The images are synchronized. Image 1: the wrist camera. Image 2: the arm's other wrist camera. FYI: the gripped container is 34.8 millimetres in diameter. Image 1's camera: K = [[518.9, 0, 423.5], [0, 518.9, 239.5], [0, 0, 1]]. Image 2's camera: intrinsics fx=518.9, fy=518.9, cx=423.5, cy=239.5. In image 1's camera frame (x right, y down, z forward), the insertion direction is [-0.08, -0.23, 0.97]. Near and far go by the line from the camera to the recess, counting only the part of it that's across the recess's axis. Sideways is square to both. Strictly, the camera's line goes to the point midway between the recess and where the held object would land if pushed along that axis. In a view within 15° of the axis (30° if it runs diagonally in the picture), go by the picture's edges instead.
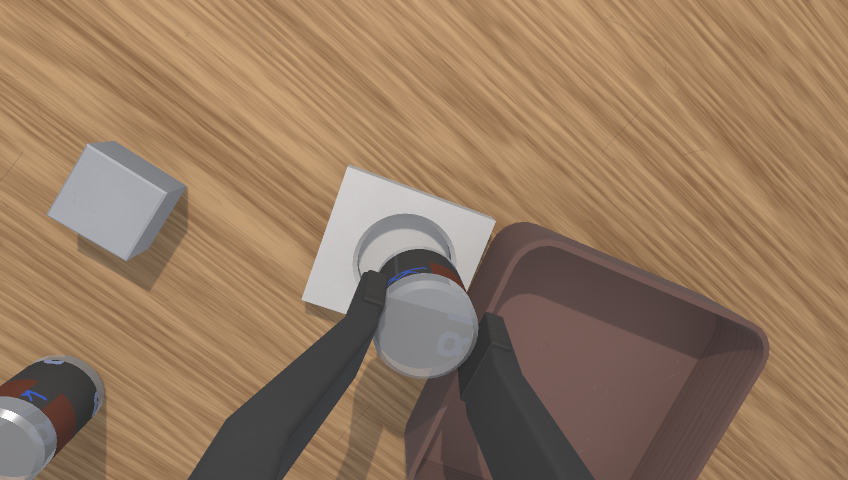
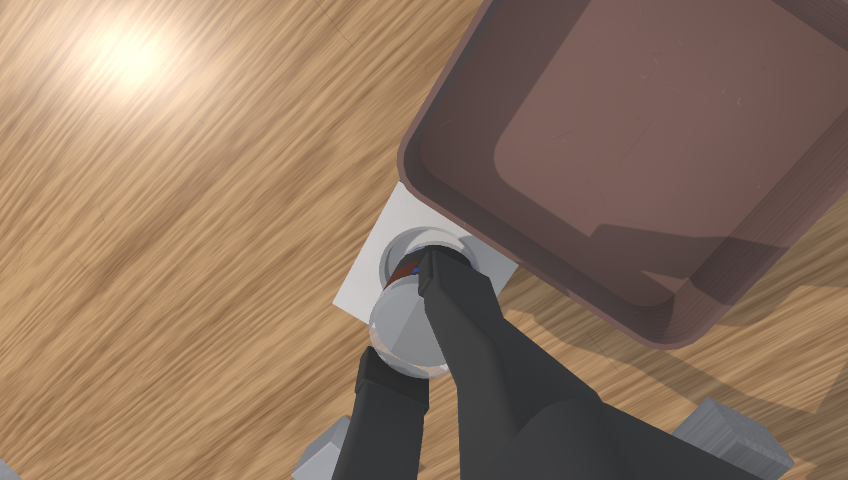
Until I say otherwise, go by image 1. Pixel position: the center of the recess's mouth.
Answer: (404,264)
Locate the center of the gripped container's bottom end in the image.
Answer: (417,285)
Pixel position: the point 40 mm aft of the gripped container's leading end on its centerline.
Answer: (424,325)
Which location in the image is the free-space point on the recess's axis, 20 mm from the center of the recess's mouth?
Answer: (407,279)
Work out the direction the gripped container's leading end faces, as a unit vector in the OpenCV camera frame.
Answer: [-0.08, -0.25, 0.97]
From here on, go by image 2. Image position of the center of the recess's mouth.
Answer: (428,275)
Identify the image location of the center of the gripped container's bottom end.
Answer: (438,279)
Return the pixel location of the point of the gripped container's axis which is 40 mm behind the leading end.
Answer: (422,326)
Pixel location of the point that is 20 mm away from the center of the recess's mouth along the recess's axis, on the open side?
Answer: (420,294)
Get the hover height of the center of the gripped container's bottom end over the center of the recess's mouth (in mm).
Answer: 12.3 mm
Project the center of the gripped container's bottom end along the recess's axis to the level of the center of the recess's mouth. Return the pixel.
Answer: (442,268)
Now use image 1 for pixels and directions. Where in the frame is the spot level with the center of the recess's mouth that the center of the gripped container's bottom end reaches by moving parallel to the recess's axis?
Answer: (415,276)
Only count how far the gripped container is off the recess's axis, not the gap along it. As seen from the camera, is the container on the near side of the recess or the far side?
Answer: far
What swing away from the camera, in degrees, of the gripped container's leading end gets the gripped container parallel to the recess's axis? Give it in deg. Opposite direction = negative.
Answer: 1
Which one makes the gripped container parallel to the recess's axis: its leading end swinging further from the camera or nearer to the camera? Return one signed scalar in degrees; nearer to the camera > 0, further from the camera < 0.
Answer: -1
